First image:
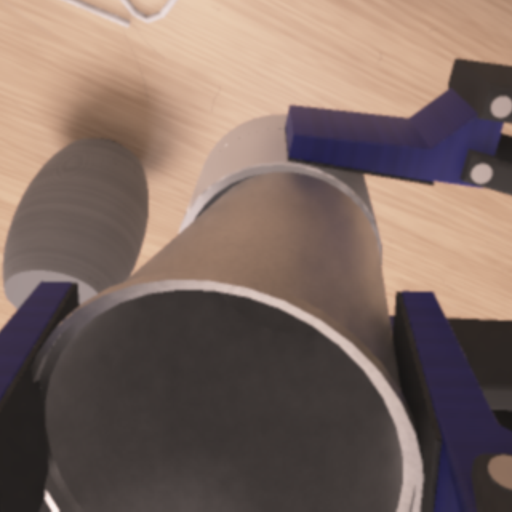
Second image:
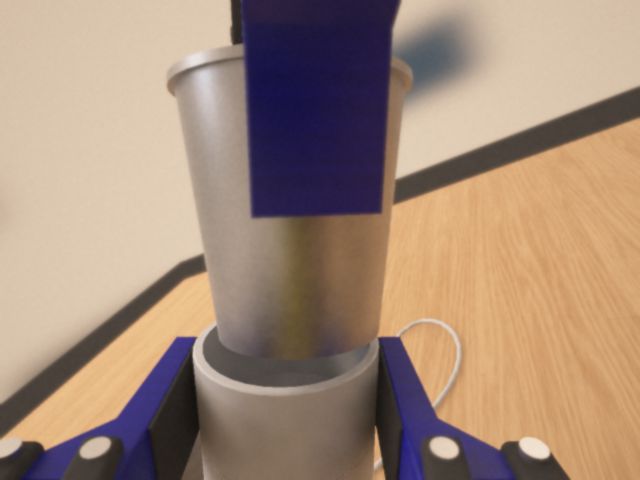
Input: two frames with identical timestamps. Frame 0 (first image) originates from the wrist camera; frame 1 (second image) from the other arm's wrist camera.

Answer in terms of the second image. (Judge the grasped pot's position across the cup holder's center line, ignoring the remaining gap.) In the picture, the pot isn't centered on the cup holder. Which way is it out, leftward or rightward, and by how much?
Rightward, 3.1 mm

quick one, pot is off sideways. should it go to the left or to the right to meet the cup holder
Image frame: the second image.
to the left

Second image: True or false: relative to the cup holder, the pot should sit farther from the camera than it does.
True

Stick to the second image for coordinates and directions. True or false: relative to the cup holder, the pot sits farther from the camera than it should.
False

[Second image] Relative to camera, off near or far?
Near

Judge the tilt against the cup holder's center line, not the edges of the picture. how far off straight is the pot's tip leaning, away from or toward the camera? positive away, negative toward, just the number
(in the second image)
-9°
